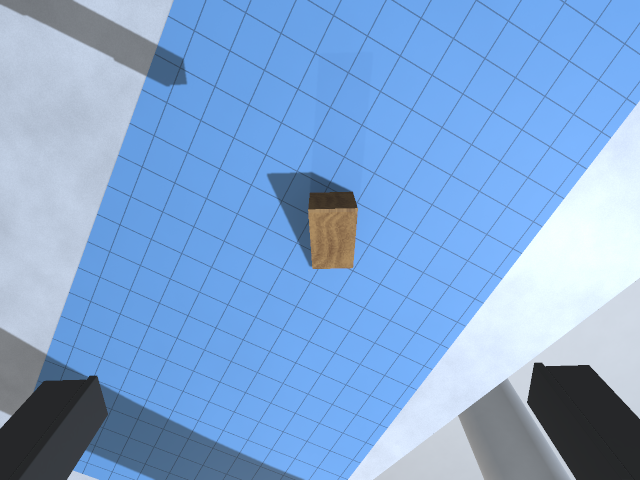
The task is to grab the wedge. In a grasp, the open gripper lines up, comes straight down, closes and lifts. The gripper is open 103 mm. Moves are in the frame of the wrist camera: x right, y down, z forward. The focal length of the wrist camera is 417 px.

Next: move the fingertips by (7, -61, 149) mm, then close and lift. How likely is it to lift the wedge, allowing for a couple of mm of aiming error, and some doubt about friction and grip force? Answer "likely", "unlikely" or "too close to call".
too close to call

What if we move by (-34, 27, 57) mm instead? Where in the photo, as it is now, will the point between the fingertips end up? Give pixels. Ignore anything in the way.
(226, 406)

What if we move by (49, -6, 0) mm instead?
(517, 363)

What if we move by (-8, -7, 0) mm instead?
(280, 359)

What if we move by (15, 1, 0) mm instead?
(377, 393)

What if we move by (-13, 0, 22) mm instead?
(272, 362)

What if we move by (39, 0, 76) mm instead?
(410, 324)

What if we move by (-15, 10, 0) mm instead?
(253, 431)

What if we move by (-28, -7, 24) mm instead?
(223, 336)
